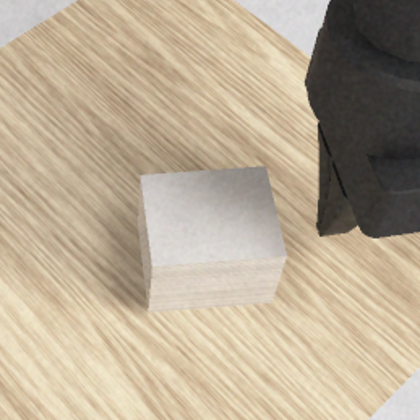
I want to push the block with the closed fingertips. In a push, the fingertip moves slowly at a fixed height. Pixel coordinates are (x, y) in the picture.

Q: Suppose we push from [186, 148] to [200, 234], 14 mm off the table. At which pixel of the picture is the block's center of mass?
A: [206, 239]

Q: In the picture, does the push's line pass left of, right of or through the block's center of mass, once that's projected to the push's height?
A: Through it

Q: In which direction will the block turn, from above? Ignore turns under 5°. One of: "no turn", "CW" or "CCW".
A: no turn
